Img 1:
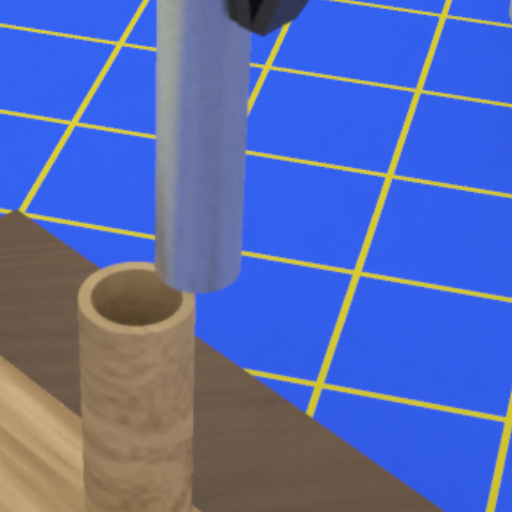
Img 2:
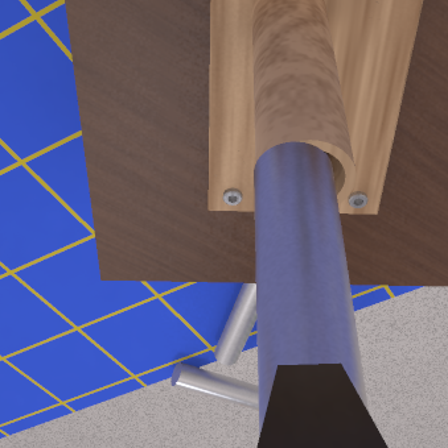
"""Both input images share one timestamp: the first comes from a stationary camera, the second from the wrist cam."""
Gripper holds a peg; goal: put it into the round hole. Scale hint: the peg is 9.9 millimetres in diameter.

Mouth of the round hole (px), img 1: [136, 297]
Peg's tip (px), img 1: [197, 266]
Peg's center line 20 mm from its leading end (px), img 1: [201, 119]
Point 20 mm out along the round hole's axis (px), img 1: [135, 156]
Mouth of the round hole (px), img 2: [306, 179]
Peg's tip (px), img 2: [293, 172]
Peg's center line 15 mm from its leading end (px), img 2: [300, 261]
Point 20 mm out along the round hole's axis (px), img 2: [317, 290]
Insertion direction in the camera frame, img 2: [-0.03, -0.65, 0.76]
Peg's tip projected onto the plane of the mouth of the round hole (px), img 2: [290, 136]
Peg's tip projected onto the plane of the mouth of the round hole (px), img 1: [196, 317]
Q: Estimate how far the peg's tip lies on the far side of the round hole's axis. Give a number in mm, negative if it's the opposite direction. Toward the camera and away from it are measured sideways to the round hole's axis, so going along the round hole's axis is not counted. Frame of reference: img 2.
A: -7.8
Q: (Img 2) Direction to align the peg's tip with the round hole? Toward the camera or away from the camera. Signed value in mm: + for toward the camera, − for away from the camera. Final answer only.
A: -7.8
